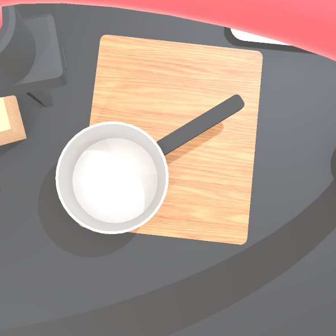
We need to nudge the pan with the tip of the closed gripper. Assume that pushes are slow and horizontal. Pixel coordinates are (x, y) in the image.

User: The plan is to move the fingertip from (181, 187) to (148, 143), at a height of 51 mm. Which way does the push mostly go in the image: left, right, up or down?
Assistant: up

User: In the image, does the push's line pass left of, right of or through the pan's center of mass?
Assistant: Right of it

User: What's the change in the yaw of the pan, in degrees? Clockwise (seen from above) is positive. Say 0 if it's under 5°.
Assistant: -25
